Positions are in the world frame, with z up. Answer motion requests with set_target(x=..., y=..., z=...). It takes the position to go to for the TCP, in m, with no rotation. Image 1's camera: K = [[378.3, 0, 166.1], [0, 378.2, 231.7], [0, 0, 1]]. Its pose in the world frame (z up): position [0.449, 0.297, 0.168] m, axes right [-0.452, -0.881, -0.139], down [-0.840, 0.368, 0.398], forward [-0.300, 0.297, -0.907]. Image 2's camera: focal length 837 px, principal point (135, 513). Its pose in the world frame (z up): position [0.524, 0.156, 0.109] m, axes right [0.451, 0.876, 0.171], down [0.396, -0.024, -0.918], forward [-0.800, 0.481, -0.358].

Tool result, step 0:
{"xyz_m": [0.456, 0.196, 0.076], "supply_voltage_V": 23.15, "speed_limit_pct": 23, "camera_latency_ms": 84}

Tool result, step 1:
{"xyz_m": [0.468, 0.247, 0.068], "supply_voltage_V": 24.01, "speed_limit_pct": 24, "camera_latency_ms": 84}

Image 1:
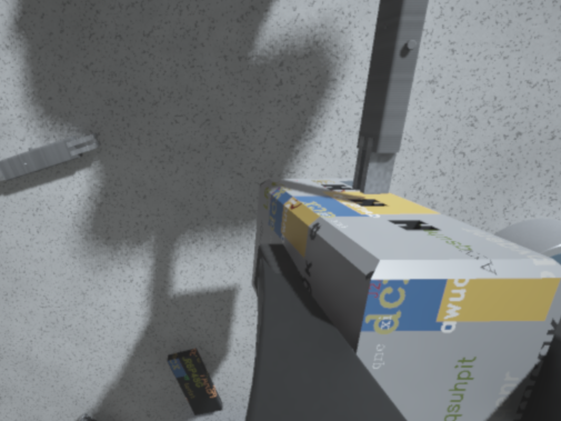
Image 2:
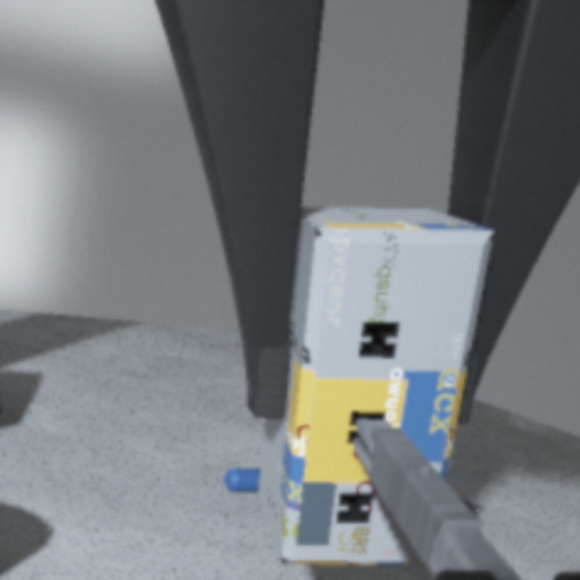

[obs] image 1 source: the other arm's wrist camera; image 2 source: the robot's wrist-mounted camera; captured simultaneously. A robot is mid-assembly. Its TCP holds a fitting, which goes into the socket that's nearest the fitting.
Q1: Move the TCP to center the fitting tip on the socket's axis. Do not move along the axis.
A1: set_target(x=0.468, y=0.247, z=0.068)

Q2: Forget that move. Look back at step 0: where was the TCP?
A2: [0.456, 0.196, 0.076]

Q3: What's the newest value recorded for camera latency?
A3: 84 ms
